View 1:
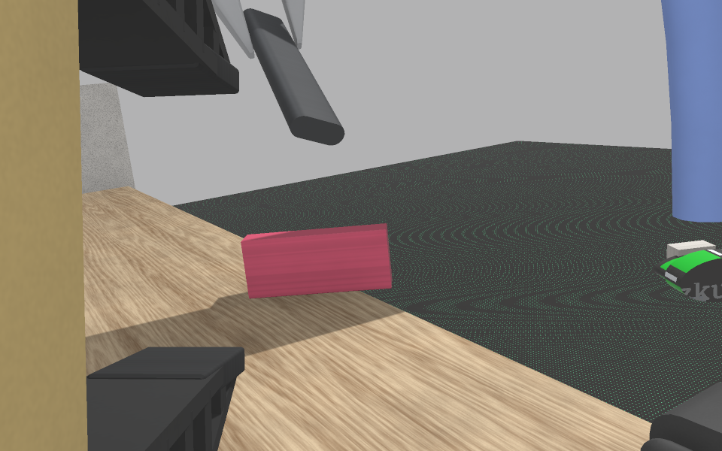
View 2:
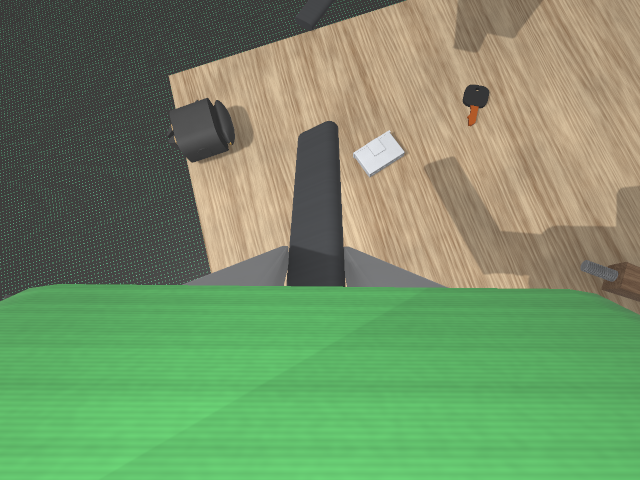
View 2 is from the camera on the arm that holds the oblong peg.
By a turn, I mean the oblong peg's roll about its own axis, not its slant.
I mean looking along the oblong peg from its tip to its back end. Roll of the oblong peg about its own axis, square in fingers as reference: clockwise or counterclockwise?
Clockwise
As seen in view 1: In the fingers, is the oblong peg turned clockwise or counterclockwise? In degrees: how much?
Clockwise, 30°
